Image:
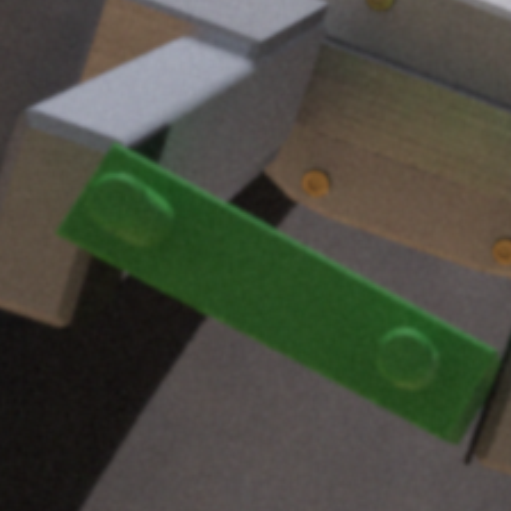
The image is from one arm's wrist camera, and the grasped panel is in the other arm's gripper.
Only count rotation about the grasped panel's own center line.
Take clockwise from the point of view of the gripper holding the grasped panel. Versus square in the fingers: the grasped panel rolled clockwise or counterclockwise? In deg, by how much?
Counterclockwise, 10°
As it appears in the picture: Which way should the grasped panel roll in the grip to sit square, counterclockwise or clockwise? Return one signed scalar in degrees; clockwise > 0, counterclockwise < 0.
-10
